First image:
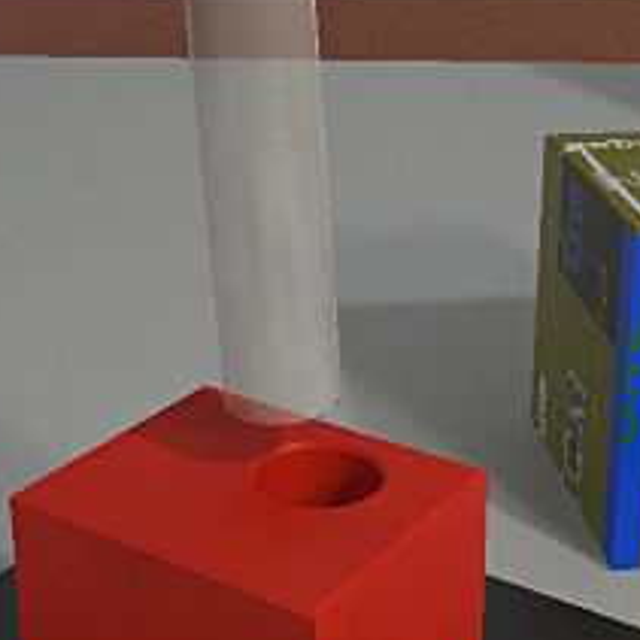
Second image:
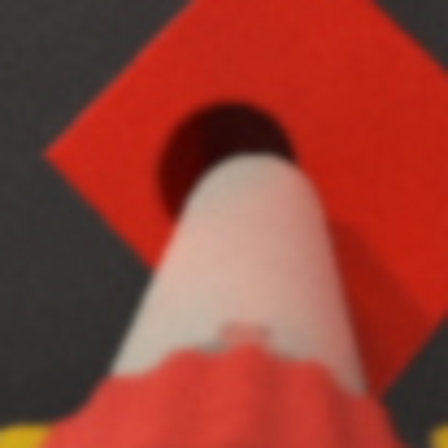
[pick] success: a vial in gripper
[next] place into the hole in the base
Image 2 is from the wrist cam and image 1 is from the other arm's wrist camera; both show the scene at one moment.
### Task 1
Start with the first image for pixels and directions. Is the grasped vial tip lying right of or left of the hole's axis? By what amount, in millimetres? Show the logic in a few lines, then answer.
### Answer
Tip at [283, 402], hole at [317, 473]
Gap along the axis ≈ 10.4 mm
Pushed straight in, it lands at [284, 460]
Its miss has a component of 33.4 px left
Scale that way ≈ 6.22 px/mm
Offset = 33.4 / 6.22 = 5.4 mm
Answer: 5.4 mm left

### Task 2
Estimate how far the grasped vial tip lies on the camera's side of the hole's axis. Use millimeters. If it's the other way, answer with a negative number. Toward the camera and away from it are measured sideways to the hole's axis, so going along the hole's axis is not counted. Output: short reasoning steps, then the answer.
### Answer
Tip at [283, 402], hole at [317, 473]
Gap along the axis ≈ 10.4 mm
Pushed straight in, it lands at [284, 460]
Its miss has a component of 13.1 px away from the camera
Scale that way ≈ 2.99 px/mm
Offset = 13.1 / 2.99 = 4.4 mm
Answer: -4.4
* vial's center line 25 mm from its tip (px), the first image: [271, 256]
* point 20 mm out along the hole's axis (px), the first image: [317, 358]
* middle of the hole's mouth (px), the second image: [228, 176]
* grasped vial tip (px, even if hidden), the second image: [253, 228]
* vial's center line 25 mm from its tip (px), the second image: [249, 271]
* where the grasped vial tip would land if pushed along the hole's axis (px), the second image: [259, 214]

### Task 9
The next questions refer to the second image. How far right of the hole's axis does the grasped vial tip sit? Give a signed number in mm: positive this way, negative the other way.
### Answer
4.7

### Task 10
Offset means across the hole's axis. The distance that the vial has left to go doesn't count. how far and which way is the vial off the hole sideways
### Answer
4.7 mm right
